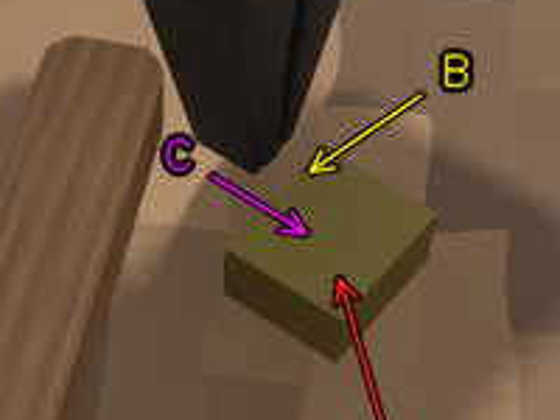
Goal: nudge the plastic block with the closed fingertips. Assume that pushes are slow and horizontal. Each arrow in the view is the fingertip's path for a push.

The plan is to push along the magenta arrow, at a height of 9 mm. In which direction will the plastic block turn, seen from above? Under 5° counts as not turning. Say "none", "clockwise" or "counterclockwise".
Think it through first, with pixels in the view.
The push goes from (211, 176) to (305, 232).
In the view, it goes mostly right.
The center of mass is at (329, 253). Projected to the push's height, it's at (330, 248).
The push's line passes through the center of mass.
Pushing right, through the center of mass, slides it with almost no turn.
Answer: none
